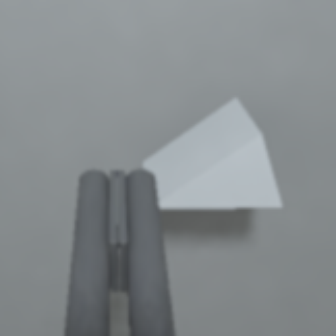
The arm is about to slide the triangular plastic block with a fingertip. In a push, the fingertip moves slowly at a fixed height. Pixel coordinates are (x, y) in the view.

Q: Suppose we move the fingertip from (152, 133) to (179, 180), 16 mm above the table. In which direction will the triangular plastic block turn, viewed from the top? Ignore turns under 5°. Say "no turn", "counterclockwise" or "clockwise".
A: counterclockwise
